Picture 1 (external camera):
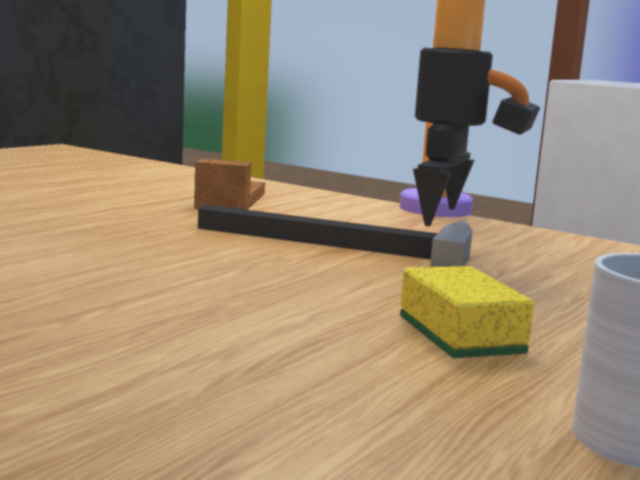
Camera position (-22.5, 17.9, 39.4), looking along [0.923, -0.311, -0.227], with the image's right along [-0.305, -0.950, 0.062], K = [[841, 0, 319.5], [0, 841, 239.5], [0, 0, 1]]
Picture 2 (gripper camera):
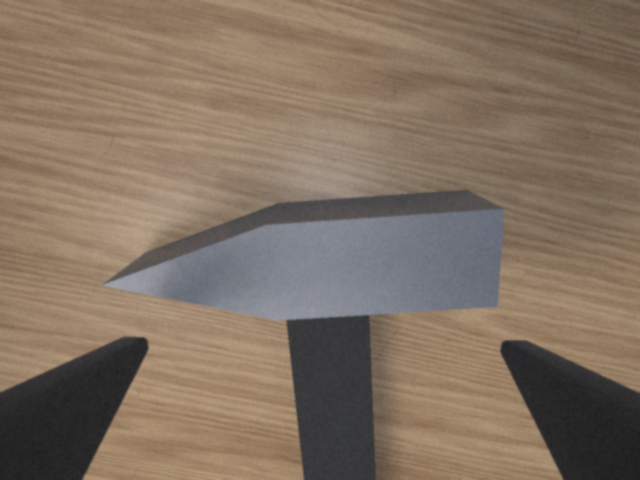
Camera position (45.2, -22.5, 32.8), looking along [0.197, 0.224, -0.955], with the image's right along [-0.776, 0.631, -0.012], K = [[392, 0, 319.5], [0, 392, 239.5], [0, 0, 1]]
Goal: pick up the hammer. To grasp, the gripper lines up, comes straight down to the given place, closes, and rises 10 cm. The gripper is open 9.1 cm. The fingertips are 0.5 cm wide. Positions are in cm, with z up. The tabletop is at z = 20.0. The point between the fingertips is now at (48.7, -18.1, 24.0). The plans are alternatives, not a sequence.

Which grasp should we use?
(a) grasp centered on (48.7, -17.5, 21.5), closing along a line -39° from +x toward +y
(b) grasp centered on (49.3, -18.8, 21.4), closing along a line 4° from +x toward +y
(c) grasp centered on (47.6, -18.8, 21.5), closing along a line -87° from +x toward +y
(a)

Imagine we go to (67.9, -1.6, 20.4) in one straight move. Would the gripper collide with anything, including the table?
Yes.
